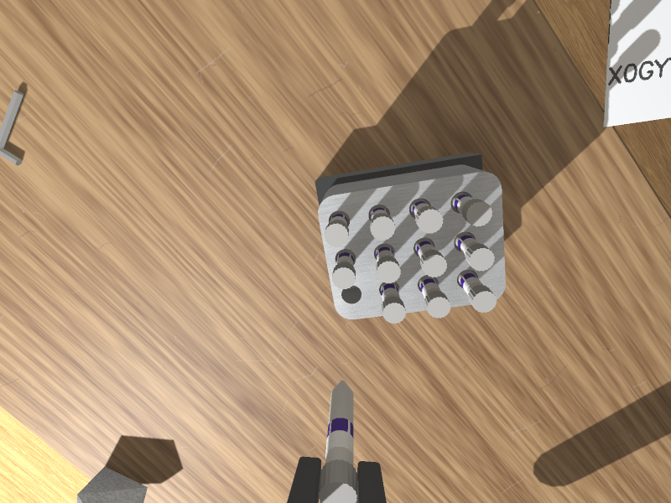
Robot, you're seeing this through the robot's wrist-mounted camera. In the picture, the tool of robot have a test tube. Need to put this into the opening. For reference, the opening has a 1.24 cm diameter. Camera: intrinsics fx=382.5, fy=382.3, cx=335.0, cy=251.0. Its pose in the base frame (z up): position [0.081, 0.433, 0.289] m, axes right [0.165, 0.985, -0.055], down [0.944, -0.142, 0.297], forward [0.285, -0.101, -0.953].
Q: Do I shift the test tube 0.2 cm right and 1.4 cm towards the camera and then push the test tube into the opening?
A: Yes. It's already straight, so go ahead.
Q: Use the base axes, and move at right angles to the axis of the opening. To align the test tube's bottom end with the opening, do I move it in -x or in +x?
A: -x
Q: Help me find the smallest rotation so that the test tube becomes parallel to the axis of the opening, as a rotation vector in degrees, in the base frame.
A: [0, 0, 0]
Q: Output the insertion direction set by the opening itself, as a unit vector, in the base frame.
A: [0.00, 0.00, -1.00]
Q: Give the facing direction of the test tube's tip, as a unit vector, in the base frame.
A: [-0.01, -0.01, -1.00]
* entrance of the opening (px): [351, 294]
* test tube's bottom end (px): [342, 382]
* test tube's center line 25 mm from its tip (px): [341, 422]
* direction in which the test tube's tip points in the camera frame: [0.04, -0.30, 0.95]
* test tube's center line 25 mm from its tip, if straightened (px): [340, 422]
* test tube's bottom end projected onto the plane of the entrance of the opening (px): [346, 315]
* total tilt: 1 degree
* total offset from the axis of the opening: 1.4 cm
